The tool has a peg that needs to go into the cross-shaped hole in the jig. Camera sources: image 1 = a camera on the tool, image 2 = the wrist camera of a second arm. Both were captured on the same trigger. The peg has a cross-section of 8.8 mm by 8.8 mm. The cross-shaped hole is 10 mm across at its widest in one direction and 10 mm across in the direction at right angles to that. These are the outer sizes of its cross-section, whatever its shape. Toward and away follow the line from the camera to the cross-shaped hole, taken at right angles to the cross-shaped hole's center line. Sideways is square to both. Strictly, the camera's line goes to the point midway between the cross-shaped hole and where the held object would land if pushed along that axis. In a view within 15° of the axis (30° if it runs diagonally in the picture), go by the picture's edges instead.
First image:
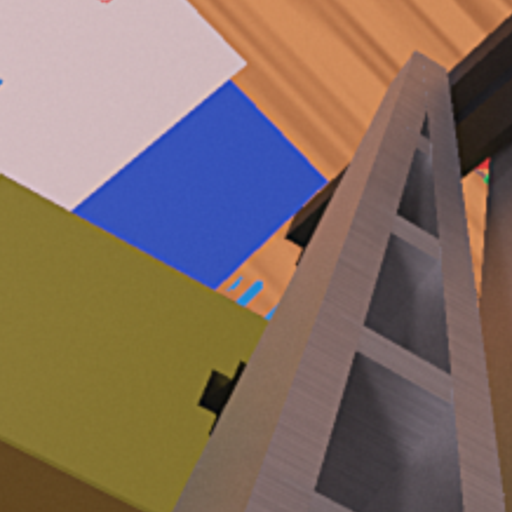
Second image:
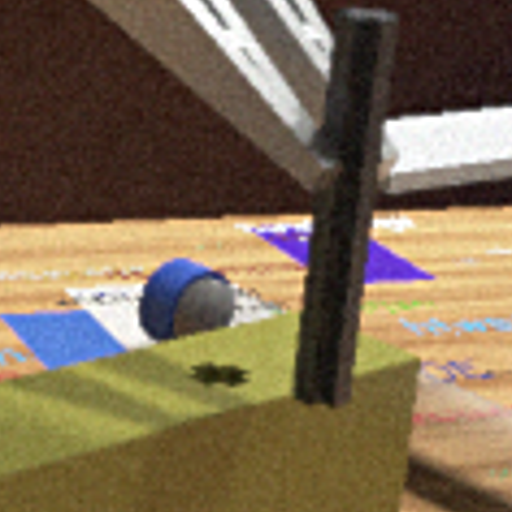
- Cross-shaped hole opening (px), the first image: (242, 406)
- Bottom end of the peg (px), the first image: (318, 245)
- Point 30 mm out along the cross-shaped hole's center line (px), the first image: (356, 322)
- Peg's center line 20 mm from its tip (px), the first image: (393, 180)
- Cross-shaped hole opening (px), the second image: (219, 374)
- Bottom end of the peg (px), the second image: (320, 398)
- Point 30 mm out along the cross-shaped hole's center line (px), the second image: (237, 198)
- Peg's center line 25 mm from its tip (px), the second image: (339, 243)
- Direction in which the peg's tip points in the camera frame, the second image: [-0.08, 0.95, 0.30]
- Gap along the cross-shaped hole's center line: 4 mm
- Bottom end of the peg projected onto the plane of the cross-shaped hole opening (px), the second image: (317, 420)
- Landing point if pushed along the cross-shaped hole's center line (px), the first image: (306, 256)
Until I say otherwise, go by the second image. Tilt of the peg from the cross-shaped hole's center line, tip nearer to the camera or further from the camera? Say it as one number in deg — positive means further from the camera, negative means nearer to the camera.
0
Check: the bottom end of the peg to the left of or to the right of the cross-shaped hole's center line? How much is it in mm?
16 mm right
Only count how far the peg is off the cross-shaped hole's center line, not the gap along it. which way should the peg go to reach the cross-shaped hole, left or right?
left
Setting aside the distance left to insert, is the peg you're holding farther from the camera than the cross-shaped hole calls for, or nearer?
Nearer
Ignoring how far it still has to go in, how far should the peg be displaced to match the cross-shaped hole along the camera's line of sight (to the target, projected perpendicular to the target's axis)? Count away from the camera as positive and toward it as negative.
+15 mm
